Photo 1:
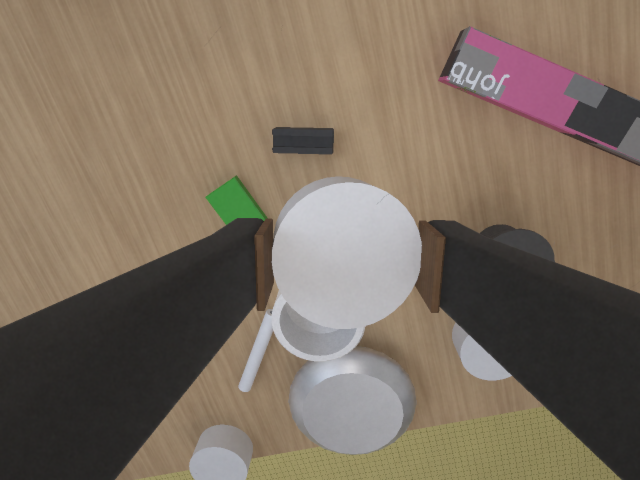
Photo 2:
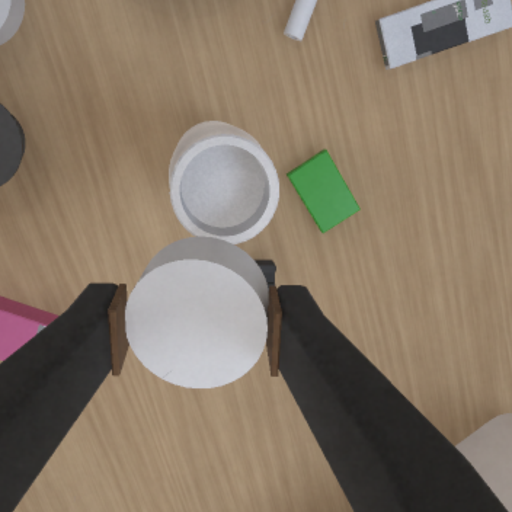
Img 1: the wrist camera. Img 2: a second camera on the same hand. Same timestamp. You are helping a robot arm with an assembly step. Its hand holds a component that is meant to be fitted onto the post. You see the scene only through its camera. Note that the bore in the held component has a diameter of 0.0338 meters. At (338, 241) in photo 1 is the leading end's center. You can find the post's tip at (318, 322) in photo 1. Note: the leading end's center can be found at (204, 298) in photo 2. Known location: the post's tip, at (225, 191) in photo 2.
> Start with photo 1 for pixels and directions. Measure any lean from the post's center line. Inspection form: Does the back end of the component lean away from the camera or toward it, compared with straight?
The back end leans 7.0° toward the camera.
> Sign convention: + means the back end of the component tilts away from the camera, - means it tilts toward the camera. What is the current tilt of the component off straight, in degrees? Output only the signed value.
-7.0
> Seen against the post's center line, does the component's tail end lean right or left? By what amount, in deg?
right, 7.6 deg
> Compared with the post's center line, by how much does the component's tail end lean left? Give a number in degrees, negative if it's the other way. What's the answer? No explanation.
-7.6
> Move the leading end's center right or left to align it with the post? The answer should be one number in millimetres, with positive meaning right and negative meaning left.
-4
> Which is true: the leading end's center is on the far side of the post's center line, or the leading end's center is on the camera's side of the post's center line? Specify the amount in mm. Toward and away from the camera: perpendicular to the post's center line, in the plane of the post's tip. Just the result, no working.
camera's side, 31 mm
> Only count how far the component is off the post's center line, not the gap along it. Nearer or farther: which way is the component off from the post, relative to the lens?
Nearer
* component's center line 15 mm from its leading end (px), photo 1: (345, 254)
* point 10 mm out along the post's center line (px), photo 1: (316, 339)
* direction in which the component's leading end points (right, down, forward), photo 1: [-0.09, -0.23, 0.97]
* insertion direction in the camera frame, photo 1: [0.05, -0.33, 0.94]
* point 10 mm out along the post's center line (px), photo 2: (226, 196)
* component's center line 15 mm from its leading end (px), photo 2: (197, 320)
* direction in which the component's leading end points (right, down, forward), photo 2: [0.07, -0.43, 0.90]
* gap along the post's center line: 4 mm
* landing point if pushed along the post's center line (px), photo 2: (204, 294)
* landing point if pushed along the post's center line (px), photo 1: (338, 236)
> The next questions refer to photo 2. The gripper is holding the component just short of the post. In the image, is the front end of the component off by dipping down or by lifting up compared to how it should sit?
up
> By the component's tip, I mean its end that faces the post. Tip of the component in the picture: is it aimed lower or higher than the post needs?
higher
